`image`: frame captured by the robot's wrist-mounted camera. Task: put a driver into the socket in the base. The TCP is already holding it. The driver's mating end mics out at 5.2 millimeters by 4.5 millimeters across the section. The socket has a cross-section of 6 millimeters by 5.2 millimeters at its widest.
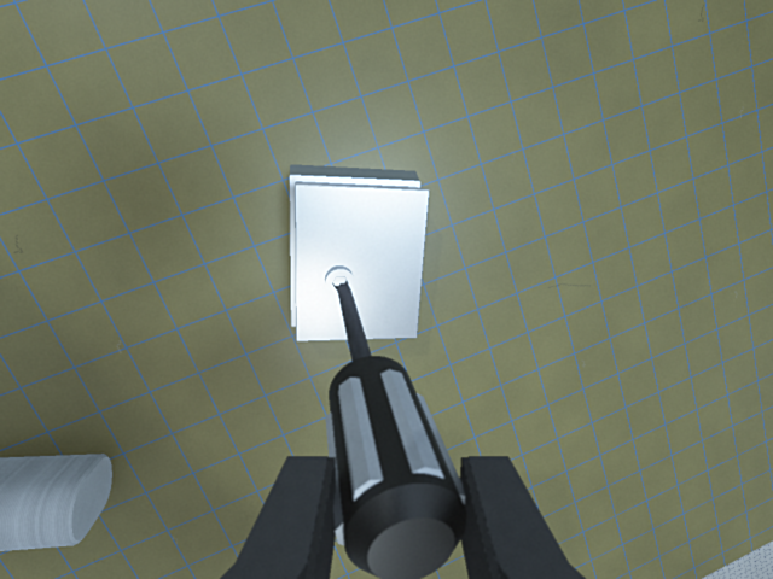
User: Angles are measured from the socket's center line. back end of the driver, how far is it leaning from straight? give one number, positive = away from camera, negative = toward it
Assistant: +4°

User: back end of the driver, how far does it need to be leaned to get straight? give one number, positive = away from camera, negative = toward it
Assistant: -4°
